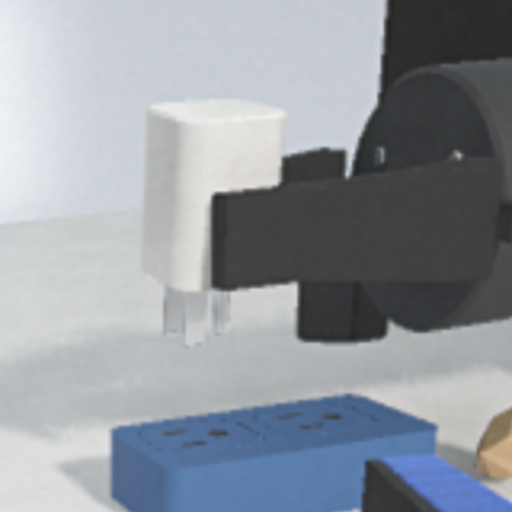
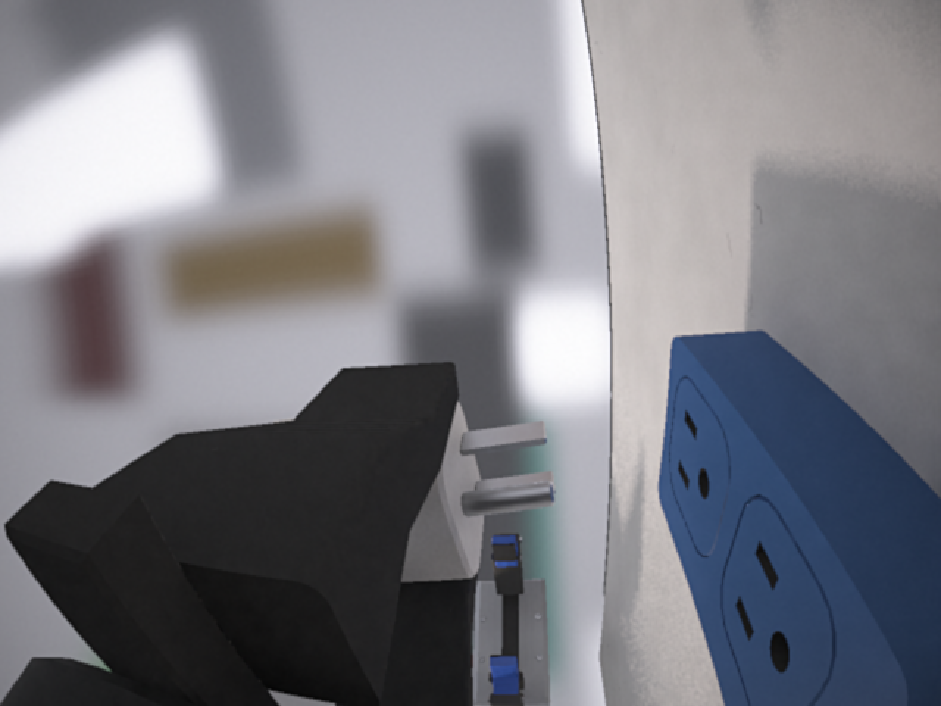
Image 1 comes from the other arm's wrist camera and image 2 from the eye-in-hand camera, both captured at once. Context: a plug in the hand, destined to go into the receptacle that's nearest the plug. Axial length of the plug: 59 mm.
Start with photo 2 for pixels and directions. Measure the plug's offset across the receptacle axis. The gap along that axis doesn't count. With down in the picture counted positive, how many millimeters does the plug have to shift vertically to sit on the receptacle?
1 mm
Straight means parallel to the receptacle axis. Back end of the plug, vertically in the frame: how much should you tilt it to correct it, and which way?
5°, up
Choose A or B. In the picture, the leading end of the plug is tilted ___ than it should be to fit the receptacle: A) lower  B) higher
B
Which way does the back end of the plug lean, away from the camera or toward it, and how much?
Away from the camera, 4 degrees.
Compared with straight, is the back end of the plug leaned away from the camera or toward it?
Away from the camera
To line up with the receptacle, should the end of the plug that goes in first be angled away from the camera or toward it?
away
